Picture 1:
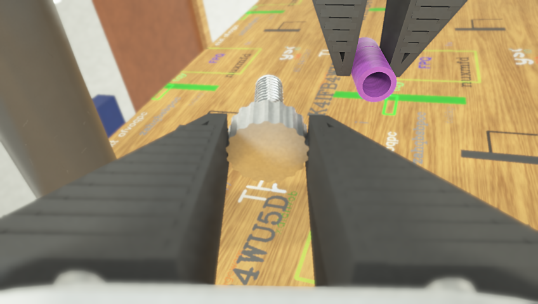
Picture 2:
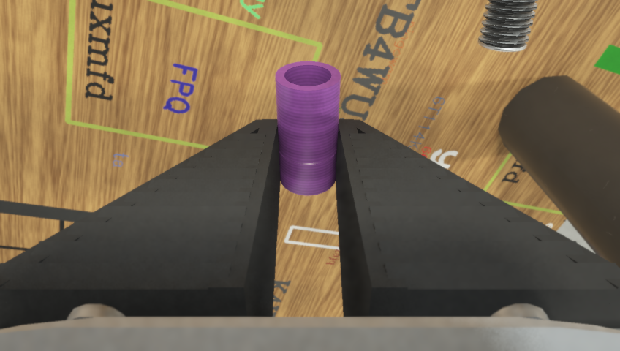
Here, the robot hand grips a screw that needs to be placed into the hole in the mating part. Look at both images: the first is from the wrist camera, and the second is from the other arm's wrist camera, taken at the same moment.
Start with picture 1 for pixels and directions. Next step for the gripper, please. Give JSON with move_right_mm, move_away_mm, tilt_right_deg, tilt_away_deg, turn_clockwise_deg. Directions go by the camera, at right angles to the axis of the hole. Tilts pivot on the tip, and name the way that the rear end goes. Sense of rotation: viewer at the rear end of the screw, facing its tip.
{"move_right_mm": 30.3, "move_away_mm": 11.8, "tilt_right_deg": 2, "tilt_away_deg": -5, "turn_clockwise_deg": 0}
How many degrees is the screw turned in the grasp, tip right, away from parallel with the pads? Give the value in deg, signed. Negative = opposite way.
0.3
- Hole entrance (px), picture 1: [376, 84]
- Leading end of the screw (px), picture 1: [269, 86]
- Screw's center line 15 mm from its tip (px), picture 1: [268, 118]
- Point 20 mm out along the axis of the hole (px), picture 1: [393, 120]
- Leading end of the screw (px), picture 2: [501, 45]
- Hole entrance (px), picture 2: [307, 75]
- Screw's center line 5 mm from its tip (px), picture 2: [508, 14]
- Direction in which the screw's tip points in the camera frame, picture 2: [0.00, 0.84, 0.54]
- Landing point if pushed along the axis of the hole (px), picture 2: [491, 81]
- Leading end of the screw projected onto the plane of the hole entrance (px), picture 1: [269, 75]
